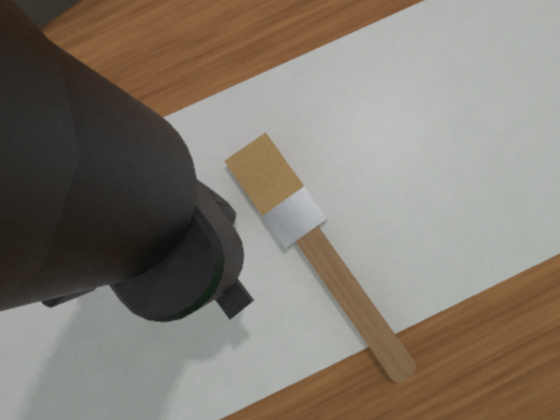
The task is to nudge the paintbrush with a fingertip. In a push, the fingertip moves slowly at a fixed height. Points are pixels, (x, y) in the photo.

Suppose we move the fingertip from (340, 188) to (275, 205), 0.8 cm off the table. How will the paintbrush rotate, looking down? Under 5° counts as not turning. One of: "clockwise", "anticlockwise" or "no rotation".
anticlockwise
